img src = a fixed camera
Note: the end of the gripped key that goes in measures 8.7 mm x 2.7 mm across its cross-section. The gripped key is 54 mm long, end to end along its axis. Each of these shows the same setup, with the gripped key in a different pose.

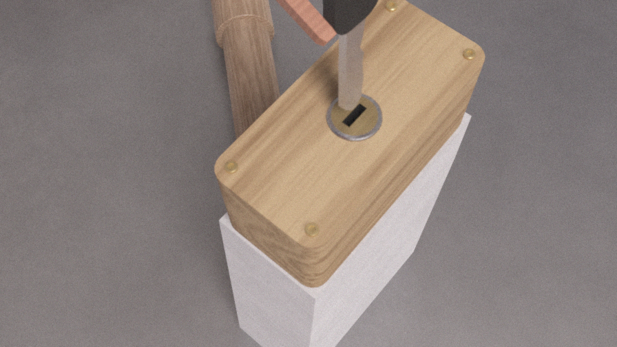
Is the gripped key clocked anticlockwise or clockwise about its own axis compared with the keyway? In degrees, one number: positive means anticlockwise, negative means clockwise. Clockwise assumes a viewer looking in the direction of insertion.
0
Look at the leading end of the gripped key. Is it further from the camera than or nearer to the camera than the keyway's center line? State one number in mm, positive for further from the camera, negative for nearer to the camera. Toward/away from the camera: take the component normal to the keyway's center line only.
1.0
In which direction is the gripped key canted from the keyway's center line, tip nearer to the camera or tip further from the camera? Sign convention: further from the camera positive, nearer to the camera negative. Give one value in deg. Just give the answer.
-9

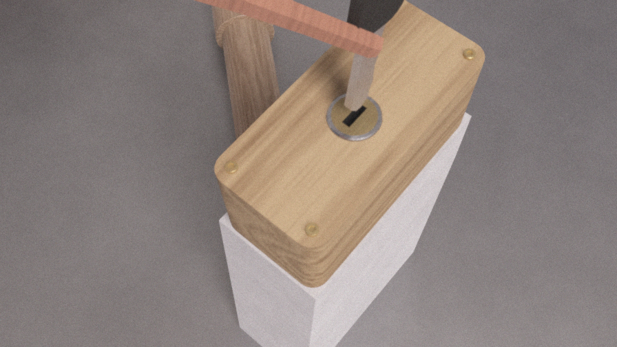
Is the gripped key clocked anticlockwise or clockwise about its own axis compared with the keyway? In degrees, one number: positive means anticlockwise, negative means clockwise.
-3
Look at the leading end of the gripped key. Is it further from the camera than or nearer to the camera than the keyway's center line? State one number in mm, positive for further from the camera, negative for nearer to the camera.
0.0
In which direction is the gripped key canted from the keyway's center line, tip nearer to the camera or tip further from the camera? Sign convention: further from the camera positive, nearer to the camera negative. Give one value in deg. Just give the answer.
-7

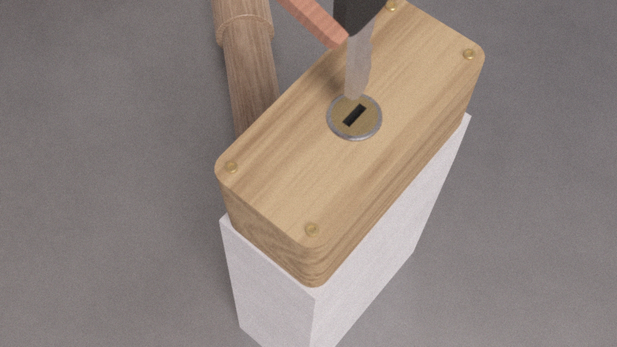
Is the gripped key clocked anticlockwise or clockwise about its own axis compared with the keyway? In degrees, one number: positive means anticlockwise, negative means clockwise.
0
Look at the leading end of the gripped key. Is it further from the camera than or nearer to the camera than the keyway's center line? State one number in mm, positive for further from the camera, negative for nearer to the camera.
0.0
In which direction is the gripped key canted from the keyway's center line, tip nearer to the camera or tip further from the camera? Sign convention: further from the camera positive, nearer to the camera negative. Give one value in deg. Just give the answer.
0
